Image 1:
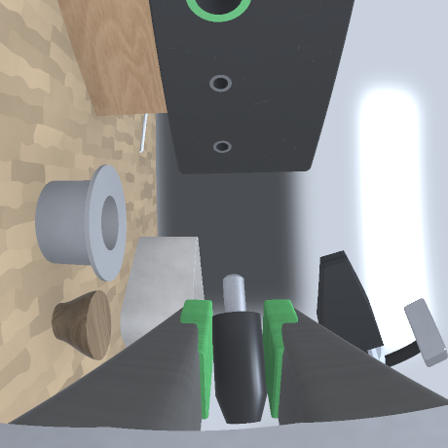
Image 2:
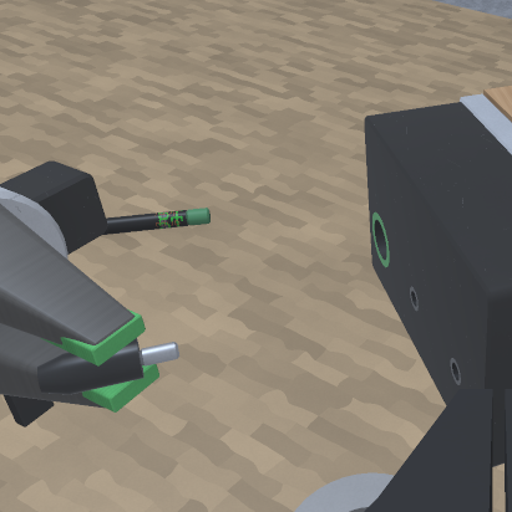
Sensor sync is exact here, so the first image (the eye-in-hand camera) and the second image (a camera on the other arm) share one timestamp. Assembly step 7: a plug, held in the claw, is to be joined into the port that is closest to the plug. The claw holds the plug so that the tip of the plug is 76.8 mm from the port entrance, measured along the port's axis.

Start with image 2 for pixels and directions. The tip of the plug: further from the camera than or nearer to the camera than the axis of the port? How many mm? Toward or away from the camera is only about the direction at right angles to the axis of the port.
Nearer, 1.6 mm

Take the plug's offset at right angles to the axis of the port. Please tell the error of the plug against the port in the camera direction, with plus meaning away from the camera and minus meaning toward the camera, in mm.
-1.6 mm

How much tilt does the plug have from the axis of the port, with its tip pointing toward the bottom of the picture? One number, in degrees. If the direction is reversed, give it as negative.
1

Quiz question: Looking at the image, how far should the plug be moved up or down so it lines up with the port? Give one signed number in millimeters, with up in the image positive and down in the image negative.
-1.8 mm

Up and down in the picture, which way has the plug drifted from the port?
Up

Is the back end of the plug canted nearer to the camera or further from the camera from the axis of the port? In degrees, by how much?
Nearer, 1 degree

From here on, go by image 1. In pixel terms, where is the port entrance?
[220, 83]

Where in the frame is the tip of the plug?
[233, 276]

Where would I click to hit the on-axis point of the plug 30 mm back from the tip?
[241, 390]

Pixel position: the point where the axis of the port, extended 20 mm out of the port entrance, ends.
[221, 119]

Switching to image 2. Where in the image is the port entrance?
[414, 298]

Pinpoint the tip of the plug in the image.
[178, 349]

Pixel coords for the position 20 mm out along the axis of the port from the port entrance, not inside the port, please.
[357, 312]

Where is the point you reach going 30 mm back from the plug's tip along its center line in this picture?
[70, 373]

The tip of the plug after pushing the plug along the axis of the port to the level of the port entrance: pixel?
[414, 293]

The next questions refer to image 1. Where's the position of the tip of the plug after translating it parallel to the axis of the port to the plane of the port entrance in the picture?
[226, 83]
